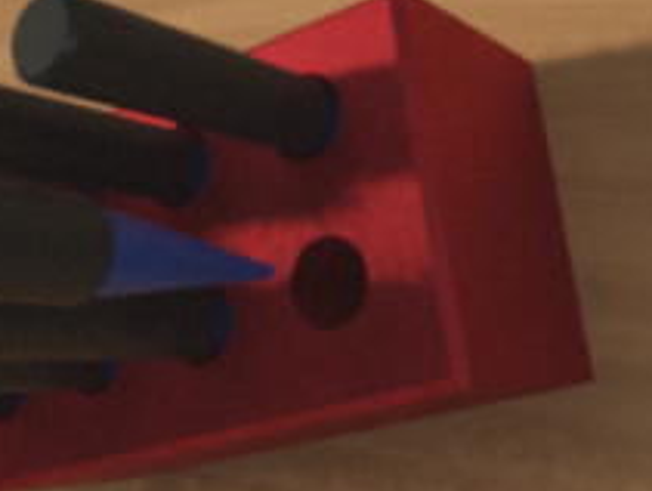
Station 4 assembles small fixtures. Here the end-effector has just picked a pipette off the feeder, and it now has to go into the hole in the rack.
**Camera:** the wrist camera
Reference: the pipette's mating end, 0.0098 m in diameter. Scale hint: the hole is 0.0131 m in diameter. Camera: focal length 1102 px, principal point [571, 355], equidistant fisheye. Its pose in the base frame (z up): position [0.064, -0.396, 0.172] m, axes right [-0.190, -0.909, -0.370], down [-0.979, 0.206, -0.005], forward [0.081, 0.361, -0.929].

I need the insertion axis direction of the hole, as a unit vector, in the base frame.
[0.00, 0.00, -1.00]

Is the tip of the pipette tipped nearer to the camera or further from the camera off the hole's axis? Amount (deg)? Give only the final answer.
0°

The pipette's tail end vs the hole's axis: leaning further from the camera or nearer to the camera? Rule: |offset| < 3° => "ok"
ok

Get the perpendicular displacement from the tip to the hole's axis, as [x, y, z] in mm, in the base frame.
[-0.2, 0.9, 0.0]

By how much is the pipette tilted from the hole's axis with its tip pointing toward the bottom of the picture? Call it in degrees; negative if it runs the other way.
0

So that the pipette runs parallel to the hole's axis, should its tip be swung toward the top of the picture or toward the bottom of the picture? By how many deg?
0°
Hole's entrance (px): [328, 282]
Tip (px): [269, 272]
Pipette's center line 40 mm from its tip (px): [24, 244]
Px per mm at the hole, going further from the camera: 6.0
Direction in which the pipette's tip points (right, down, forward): [0.38, 0.01, 0.93]
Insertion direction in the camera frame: [0.37, 0.01, 0.93]
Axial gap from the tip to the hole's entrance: 14.5 mm
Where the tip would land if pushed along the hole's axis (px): [333, 279]
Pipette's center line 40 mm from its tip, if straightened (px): [25, 245]
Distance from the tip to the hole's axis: 0.9 mm
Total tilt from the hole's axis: 0°
